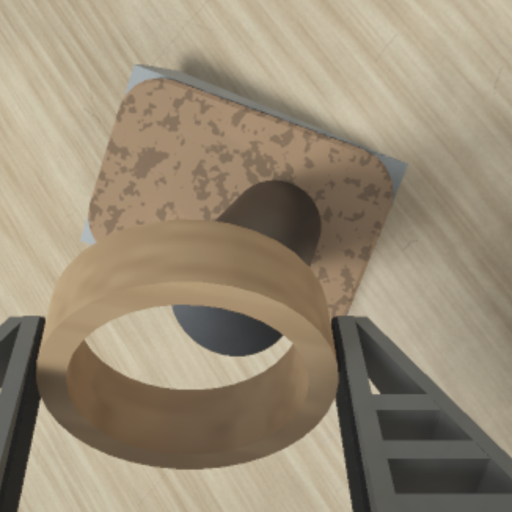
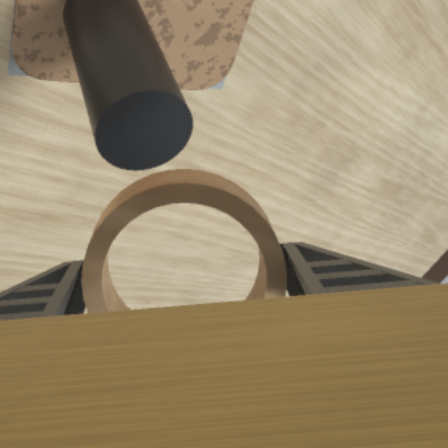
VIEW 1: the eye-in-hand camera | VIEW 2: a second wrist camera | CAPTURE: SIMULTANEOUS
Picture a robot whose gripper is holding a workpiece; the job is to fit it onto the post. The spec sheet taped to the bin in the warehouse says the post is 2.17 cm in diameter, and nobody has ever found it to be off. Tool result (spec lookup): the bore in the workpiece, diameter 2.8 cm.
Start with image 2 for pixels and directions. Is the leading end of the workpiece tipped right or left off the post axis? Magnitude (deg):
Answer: right, 6°

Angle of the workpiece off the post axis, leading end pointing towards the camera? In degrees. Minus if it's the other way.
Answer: -31

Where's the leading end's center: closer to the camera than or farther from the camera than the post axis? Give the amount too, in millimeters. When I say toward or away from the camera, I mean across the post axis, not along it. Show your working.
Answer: Image 2: leading end at (183, 259), post at (144, 132)
Image 1: leading end at (189, 321), post at (232, 294)
Let g be the gap along the axis, d the offset away from image 2's camera, and s the offset to the right in image 2
s ≈ -1.3 mm
In image 2 it looks 24.5 mm out along the axis: 0.64 g + 0.77 d + 0.01 s = 24.5
In image 1 it looks 5.7 mm out along the axis: 0.35 g - 0.73 d + 0.59 s = 5.7
Solving: g = 31.0 mm, d = 6.0 mm
=> farther, 6.0 mm
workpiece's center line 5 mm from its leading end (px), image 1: (188, 353)
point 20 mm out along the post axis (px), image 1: (205, 337)
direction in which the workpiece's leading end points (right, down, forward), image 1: [0.00, -0.63, 0.78]
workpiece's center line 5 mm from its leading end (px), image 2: (183, 270)
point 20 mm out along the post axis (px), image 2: (167, 195)
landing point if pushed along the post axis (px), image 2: (146, 153)
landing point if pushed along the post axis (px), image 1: (234, 259)

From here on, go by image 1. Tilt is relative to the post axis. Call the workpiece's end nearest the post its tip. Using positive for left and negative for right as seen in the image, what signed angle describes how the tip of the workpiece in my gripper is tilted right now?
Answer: 11°
